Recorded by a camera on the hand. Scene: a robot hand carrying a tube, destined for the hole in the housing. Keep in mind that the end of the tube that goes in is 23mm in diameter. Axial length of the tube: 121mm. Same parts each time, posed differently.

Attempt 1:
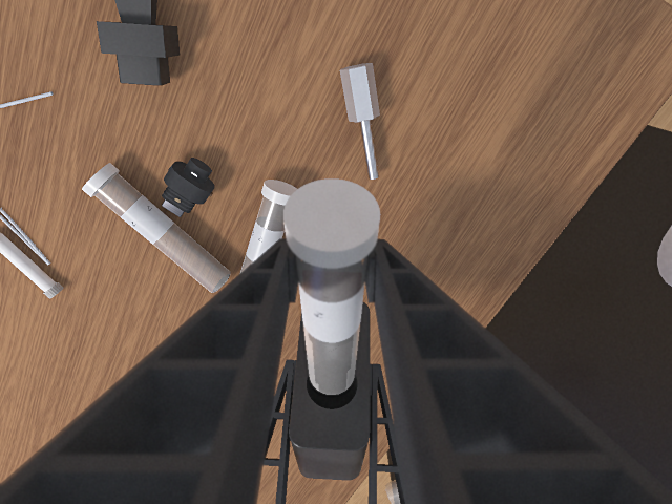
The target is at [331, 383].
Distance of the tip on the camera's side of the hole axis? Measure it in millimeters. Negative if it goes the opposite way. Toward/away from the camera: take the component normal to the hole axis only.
-2.7
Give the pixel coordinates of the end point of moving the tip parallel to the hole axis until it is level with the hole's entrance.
[331, 378]
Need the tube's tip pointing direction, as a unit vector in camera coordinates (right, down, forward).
[-0.01, 0.60, 0.80]

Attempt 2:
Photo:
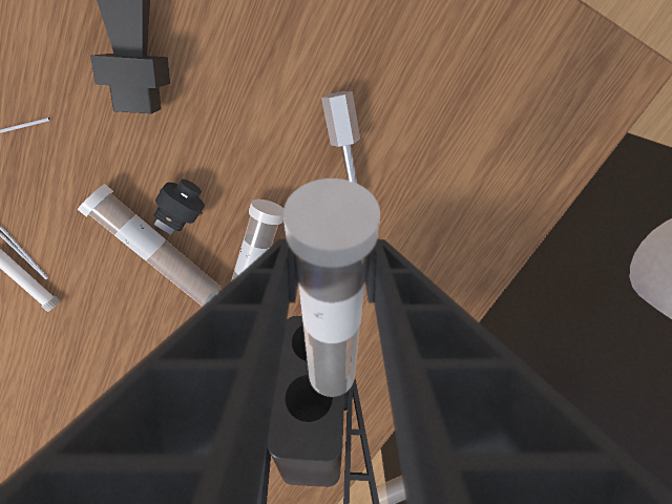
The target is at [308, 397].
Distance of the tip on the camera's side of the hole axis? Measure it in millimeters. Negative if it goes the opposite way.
-1.0
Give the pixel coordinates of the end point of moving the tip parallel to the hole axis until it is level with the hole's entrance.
[331, 393]
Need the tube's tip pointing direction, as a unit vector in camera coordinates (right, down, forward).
[-0.01, 0.60, 0.80]

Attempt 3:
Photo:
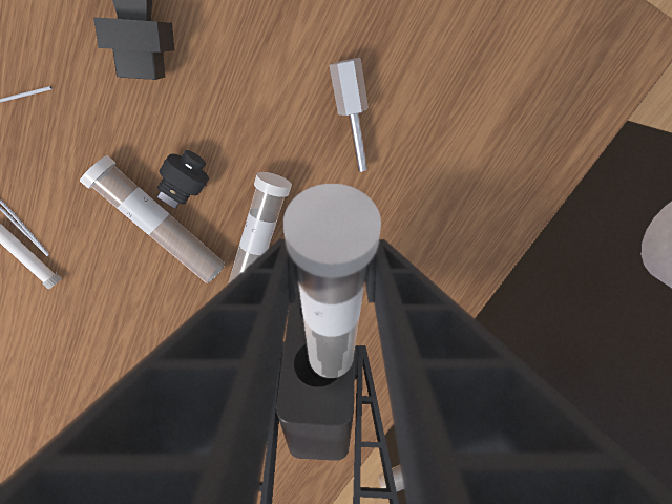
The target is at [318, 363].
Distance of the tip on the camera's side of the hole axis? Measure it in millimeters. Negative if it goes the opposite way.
0.8
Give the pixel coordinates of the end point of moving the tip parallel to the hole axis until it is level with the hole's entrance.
[331, 363]
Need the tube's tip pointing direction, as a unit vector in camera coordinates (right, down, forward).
[-0.01, 0.52, 0.86]

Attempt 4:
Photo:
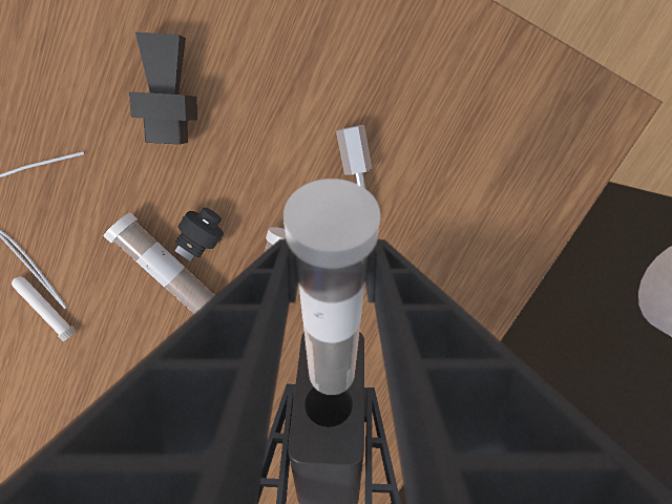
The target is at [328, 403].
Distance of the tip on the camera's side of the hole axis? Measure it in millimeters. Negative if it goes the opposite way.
-1.4
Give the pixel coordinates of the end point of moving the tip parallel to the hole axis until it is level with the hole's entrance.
[332, 401]
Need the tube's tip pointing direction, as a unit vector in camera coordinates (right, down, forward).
[-0.01, 0.60, 0.80]
